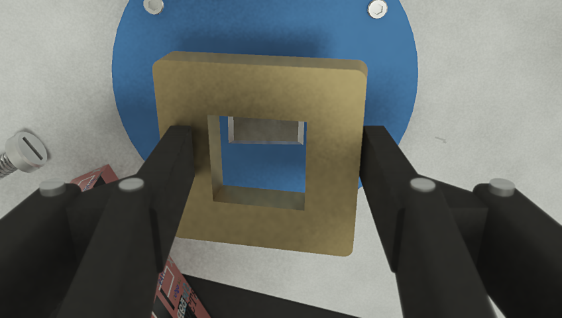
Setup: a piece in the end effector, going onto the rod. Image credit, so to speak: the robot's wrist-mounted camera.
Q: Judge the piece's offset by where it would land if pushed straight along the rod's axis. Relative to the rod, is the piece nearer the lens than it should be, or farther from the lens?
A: Farther
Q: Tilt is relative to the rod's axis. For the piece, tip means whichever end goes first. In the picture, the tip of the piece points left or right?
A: right
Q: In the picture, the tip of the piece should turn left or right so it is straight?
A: left
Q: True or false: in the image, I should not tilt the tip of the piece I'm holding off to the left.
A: False
